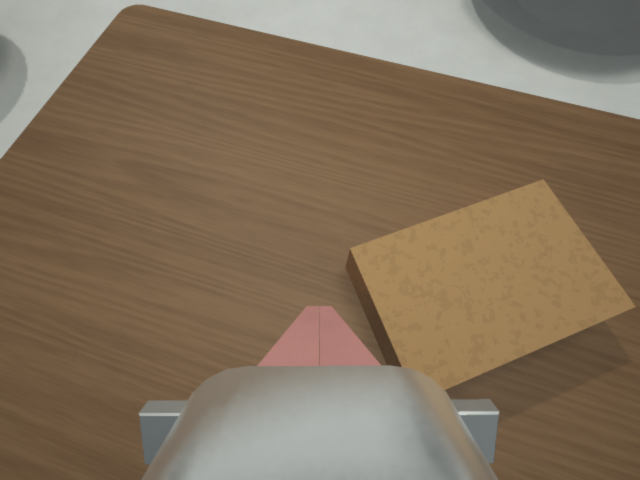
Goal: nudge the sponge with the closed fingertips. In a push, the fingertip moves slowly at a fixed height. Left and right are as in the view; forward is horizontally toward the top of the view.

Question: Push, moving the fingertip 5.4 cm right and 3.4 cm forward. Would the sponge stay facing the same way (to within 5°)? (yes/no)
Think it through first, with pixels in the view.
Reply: The push goes from (319, 316) to (420, 252).
In the view, it goes mostly right.
The center of mass is at (474, 284).
The push's line passes above the center of mass.
Pushing right, above the center of mass, turns it clockwise.
Answer: no
